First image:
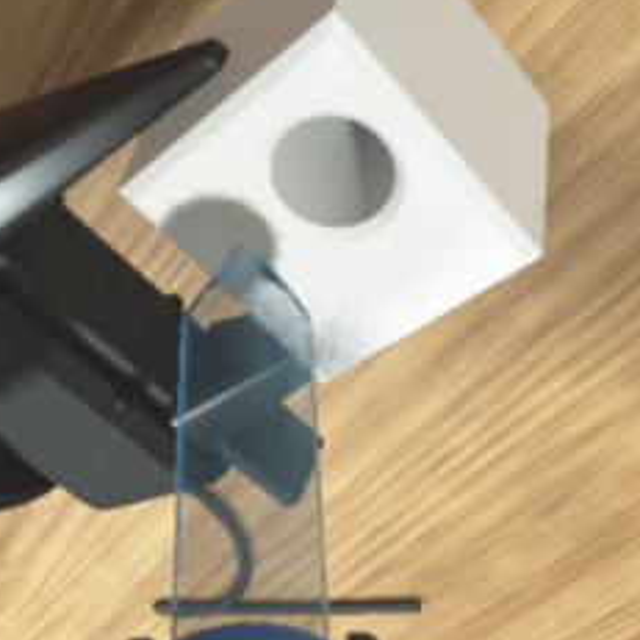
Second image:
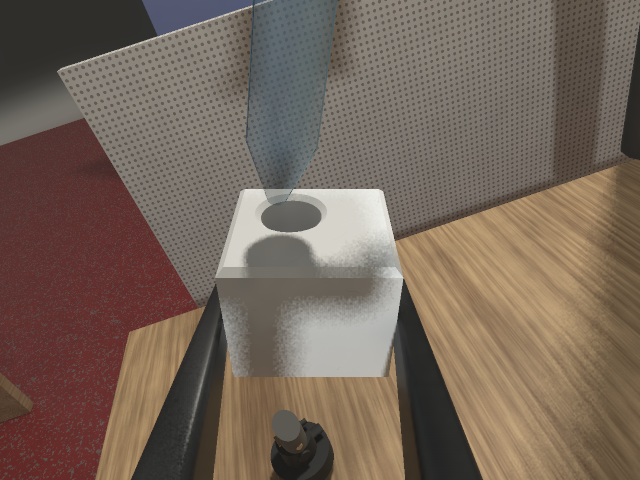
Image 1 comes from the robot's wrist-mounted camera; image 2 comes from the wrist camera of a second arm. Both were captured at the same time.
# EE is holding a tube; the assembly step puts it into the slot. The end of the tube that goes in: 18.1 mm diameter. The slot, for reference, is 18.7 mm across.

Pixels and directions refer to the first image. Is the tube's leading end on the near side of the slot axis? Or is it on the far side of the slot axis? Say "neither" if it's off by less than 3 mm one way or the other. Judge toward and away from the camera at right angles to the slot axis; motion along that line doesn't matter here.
Far side
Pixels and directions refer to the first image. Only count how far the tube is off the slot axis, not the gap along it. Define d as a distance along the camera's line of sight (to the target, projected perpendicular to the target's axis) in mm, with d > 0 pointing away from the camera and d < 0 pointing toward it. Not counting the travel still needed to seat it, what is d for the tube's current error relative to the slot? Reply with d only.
8.3
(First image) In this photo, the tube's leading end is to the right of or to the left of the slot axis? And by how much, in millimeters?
9.4 mm left
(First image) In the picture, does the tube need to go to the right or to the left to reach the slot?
It needs to go to the right.
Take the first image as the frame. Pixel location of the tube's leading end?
[246, 256]
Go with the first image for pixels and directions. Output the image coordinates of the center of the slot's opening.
[330, 181]
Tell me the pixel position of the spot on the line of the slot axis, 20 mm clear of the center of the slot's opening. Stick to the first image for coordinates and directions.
[311, 267]
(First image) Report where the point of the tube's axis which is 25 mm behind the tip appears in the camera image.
[247, 377]
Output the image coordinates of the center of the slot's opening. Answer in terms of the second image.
[291, 211]
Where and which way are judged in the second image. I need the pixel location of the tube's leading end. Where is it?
[276, 201]
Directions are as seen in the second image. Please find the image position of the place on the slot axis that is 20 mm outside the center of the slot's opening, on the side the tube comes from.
[288, 151]
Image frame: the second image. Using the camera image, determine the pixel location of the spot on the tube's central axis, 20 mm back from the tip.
[283, 128]
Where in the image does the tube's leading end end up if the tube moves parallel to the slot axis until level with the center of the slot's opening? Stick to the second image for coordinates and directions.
[278, 234]
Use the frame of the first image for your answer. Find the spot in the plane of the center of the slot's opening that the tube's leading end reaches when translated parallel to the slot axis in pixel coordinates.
[258, 211]
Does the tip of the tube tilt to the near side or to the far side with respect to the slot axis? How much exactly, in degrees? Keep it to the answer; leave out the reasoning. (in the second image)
6° to the near side
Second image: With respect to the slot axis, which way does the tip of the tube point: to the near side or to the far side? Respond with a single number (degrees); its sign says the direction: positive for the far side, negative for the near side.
-6
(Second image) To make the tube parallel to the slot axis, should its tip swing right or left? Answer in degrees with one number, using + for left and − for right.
-8
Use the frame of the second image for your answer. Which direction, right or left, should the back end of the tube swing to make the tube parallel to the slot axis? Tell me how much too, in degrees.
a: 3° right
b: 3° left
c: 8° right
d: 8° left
d
